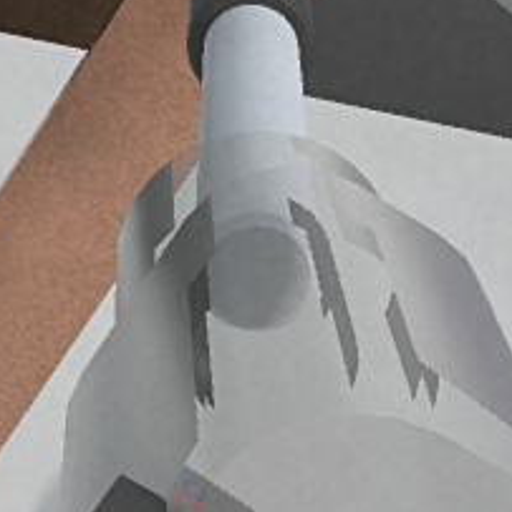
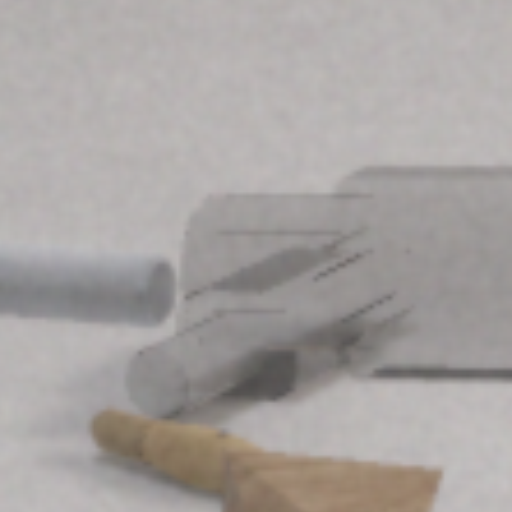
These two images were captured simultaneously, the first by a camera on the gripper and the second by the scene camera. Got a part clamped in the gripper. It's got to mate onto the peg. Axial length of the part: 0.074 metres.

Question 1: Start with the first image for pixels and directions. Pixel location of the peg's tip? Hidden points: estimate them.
(257, 276)

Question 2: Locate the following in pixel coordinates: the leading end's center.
(257, 263)

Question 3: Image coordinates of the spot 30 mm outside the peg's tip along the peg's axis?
(263, 498)

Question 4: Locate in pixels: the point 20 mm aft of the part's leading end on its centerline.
(279, 394)

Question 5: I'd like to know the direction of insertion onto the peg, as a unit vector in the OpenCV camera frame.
[-0.04, -0.37, 0.93]

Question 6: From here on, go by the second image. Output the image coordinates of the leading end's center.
(213, 271)

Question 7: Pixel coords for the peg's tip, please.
(162, 291)

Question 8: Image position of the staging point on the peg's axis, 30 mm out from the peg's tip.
(405, 310)

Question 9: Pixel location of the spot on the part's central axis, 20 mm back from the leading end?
(377, 273)

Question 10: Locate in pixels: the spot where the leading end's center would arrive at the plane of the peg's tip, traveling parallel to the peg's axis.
(151, 267)

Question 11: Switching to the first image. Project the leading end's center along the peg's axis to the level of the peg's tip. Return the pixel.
(255, 218)

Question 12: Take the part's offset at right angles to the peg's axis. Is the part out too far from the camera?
No

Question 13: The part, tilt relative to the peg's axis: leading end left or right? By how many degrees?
3 degrees left

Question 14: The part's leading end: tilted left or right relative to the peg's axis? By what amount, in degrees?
3 degrees left

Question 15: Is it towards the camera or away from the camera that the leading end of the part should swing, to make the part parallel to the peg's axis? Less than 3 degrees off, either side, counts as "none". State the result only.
none

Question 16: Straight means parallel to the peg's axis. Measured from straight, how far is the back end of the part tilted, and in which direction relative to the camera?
2°, toward the camera

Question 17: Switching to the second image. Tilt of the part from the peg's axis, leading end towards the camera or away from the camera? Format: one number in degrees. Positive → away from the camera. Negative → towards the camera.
0
